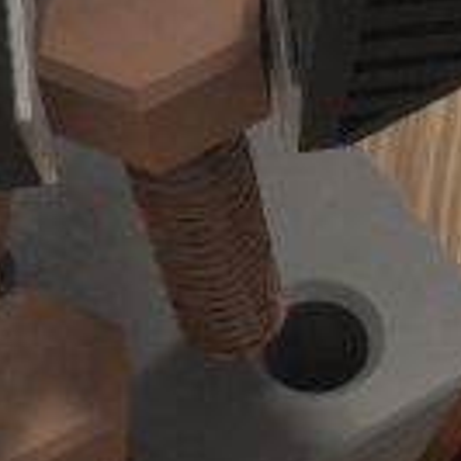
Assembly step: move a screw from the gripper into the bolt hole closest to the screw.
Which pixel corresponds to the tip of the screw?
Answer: (232, 314)
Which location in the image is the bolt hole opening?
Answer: (314, 337)
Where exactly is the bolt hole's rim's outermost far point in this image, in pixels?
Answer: (310, 292)
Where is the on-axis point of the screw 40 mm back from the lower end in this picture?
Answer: (162, 66)
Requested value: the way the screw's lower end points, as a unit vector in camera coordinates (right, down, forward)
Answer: [0.05, 0.62, 0.78]
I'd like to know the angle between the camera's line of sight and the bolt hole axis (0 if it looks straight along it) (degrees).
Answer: 32.5°
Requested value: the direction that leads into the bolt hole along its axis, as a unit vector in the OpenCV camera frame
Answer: [-0.04, 0.64, 0.77]
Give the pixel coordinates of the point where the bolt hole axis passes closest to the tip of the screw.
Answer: (313, 306)
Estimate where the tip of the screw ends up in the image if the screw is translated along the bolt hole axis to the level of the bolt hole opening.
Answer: (235, 346)
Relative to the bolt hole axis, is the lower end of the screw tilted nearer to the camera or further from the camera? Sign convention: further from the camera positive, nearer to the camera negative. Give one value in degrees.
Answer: 0.5
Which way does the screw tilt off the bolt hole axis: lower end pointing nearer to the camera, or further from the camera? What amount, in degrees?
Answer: Further, 0.5°
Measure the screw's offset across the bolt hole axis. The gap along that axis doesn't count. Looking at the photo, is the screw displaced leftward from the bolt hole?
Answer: Yes
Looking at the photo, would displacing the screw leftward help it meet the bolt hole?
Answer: No
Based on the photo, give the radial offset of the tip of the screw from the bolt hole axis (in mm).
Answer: 8.8 mm
